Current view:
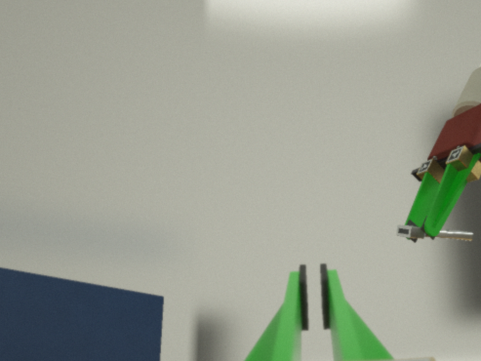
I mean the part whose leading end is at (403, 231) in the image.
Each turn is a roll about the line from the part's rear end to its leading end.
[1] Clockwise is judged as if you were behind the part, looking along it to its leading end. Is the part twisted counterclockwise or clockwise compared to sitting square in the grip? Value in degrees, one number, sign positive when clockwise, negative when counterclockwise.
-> -13
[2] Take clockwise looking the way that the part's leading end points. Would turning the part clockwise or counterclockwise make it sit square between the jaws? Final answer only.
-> clockwise
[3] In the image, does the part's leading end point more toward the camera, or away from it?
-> toward
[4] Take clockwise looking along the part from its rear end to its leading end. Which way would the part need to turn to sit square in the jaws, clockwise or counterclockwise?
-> clockwise
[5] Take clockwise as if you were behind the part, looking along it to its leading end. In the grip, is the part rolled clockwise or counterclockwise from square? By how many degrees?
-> counterclockwise, 13 deg
